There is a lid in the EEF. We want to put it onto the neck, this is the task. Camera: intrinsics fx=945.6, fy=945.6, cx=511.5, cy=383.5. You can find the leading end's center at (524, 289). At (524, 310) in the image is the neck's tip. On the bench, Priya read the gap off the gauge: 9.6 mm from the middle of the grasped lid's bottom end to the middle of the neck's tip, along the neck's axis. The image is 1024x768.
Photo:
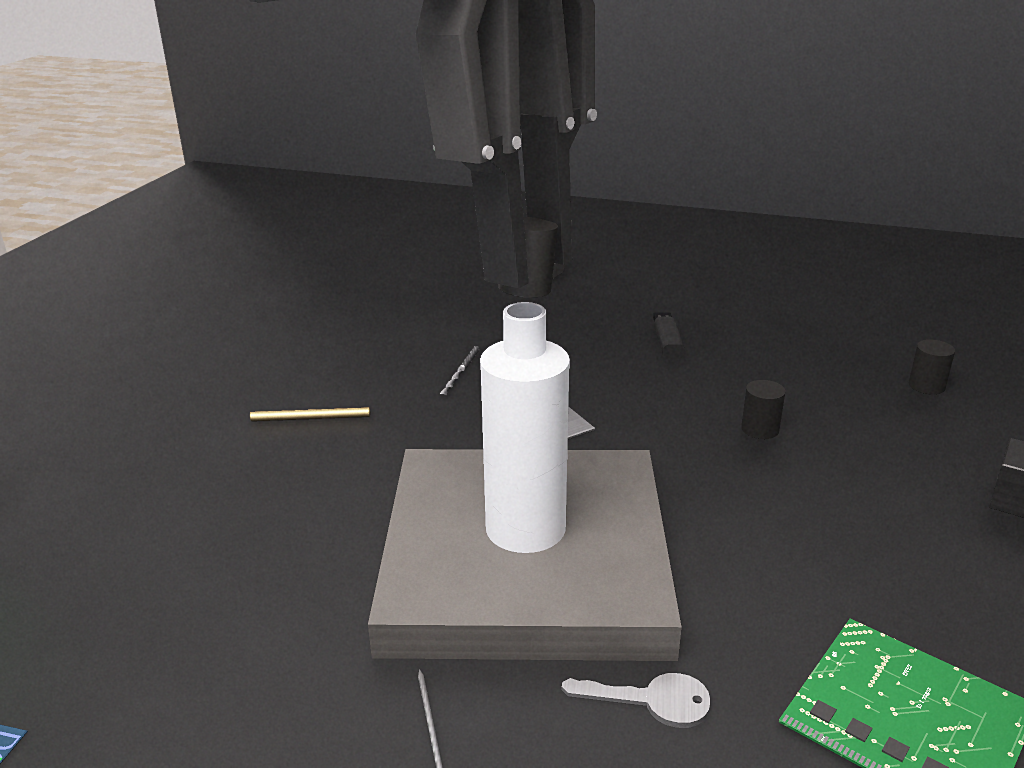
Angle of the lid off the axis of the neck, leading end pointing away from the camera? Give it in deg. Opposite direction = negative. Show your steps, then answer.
If it were straight, the lid would be seen about 66° from end-on
It's seen about 72° from end-on
Its upper end leans 72 - 66 = 6° away from the camera, so its leading end points towards the camera
Final answer: -6
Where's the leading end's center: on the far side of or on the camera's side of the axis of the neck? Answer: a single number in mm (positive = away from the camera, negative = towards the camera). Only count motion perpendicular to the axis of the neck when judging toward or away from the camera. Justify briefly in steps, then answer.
Leading end at (524, 289), neck at (524, 310)
Gap along the axis ≈ 9.6 mm
Pushed straight on, it lands at (524, 310)
Its miss has a component of 0.0 px away from the camera
Scale that way ≈ 1.07 px/mm
Offset = 0.0 / 1.07 = 0.0 mm
Final answer: 0.0
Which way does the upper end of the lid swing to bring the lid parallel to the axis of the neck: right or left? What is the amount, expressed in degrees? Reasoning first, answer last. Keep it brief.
Leading end at (524, 289)
20 mm back along its center line: (529, 240)
If it were straight, that would be at (524, 242)
The difference has a component of 4.9 px right
At about 2.56 px/mm, that's 4.9 / 2.56 = 1.9 mm
Its upper end leans asin(1.9 / 20) = 5° that way, so its leading end points left
Final answer: left, 5°
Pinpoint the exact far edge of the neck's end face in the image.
(524, 301)
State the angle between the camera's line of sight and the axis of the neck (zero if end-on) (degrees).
64°
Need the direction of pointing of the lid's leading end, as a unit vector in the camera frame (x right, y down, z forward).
[-0.08, 0.91, 0.40]
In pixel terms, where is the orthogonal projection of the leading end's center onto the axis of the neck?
(524, 289)
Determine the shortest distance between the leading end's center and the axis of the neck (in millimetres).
0.0 mm
